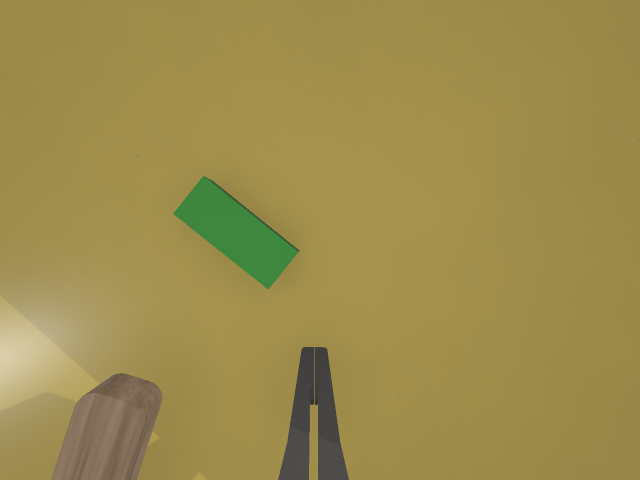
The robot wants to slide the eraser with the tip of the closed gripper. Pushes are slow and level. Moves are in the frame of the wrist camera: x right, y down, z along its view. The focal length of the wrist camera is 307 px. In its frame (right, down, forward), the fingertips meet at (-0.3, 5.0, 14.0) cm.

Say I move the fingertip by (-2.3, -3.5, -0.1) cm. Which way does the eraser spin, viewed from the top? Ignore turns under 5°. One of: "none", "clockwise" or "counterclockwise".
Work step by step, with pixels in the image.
The push goes from (314, 349) to (263, 273).
In the image, it goes mostly up.
The center of mass is at (239, 233).
The push's line passes through the center of mass.
Pushing up, through the center of mass, slides it with almost no turn.
Answer: none
